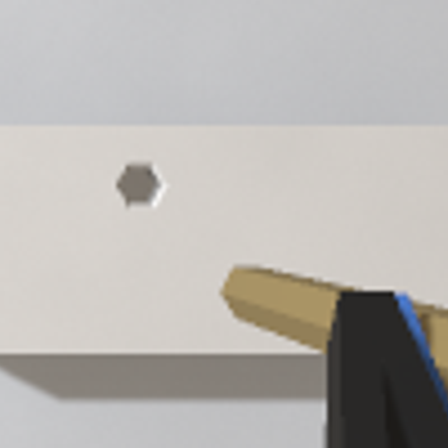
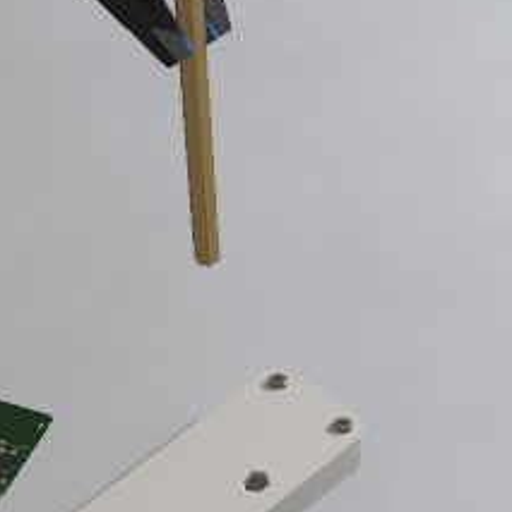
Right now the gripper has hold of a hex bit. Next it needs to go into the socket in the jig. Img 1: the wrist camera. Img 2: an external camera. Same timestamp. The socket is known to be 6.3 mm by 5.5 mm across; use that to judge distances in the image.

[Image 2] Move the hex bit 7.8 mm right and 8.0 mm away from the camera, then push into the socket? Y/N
No. That move goes the wrong way. Move the hex bit 7.8 mm right and 8.0 mm toward the camera. Then slide it straight in.
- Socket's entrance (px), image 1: (141, 185)
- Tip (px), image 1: (247, 292)
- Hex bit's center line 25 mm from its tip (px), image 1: (313, 312)
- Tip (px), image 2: (207, 259)
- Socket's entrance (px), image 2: (254, 481)
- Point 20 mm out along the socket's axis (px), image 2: (251, 425)
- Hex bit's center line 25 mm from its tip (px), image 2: (200, 170)
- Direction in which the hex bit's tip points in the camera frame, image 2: [-0.02, 0.63, 0.78]
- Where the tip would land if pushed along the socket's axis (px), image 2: (221, 458)
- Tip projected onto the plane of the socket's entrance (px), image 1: (146, 261)
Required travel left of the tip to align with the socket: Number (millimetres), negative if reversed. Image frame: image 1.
+0.3
